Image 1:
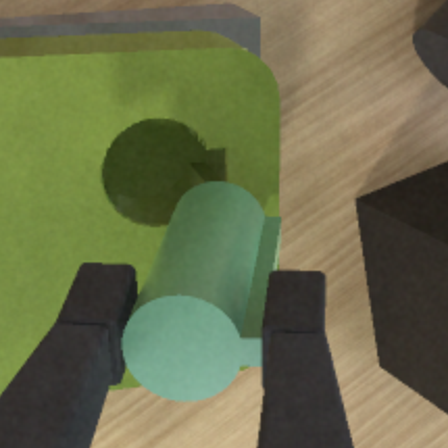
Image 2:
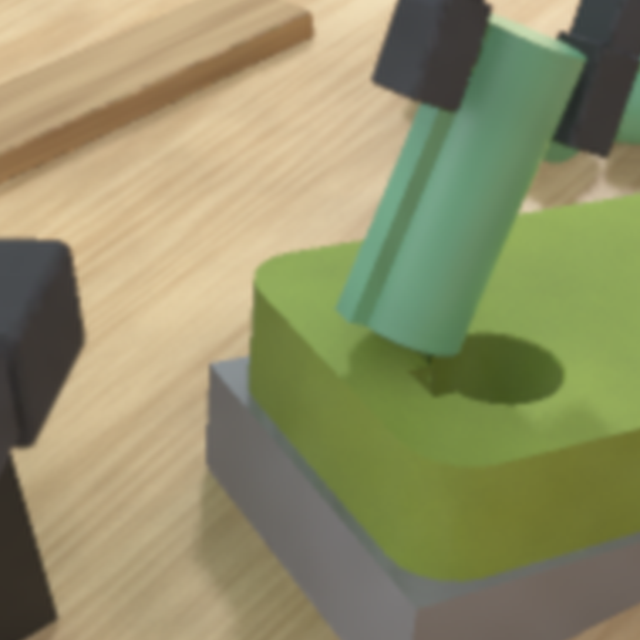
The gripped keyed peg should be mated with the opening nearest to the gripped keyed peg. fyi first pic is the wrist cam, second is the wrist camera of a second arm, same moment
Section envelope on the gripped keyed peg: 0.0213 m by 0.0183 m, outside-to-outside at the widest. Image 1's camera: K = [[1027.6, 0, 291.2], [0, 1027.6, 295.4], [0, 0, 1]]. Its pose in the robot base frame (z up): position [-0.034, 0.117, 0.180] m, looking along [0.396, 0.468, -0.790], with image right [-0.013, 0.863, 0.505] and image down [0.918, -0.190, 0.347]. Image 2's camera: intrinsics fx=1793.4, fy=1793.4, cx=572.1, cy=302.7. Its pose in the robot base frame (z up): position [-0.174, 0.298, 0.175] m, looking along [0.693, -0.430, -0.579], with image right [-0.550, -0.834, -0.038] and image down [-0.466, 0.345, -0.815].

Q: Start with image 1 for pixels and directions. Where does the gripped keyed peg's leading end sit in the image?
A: (219, 225)

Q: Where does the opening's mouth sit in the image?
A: (157, 172)

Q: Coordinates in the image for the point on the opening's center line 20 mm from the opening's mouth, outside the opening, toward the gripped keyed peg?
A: (180, 204)

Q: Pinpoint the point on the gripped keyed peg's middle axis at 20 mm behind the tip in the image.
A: (206, 268)

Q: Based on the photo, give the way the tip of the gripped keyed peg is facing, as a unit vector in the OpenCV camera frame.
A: [0.05, -0.44, 0.90]

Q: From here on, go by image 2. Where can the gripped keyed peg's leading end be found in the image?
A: (405, 328)

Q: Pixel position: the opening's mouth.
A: (497, 367)

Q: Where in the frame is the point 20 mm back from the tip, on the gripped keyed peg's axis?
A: (454, 212)

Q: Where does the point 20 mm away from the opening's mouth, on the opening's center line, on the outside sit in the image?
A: (513, 254)

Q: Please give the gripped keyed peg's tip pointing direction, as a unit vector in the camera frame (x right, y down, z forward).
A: [-0.40, 0.89, 0.22]

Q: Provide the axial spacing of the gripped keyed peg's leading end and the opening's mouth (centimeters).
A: 0.3

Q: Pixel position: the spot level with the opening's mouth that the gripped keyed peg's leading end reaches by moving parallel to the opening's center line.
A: (402, 347)

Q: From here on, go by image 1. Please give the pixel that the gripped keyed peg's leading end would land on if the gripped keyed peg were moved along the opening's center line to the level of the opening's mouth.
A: (215, 220)

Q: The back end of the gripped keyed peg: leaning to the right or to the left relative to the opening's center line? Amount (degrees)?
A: 21° left

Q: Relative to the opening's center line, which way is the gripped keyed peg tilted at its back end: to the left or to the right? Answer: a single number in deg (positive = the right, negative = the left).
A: -21

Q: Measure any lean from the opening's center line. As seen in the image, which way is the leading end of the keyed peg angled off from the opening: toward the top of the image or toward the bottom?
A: top

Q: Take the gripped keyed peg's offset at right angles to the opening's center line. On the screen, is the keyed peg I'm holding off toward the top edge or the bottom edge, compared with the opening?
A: bottom
